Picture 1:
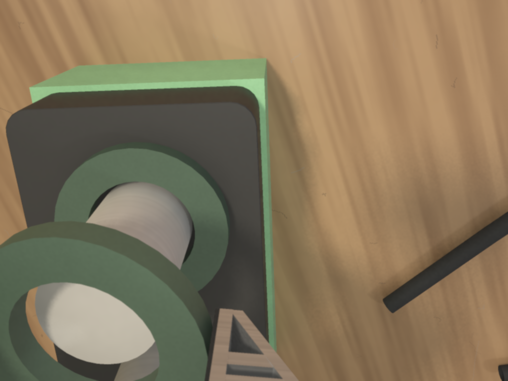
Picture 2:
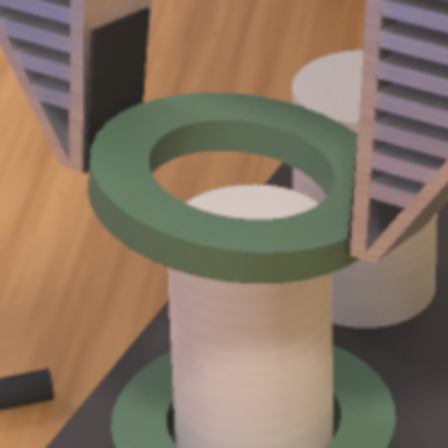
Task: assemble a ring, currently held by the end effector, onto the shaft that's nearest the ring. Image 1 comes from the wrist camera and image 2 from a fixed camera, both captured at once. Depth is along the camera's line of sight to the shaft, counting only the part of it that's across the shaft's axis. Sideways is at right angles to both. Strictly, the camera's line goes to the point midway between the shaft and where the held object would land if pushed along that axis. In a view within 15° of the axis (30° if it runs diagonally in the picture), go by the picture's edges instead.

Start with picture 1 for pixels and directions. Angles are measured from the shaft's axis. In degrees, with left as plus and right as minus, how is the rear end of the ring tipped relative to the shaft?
+4°

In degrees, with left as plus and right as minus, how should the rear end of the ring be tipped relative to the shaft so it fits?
-4°

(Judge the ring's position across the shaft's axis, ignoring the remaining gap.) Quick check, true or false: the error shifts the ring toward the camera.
True

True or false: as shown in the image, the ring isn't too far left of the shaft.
True

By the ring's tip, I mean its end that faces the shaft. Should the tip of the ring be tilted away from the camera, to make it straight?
Yes

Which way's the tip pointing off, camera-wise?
Toward the camera.

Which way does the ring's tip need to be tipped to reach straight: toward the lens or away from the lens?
Away from the lens, by 7°.
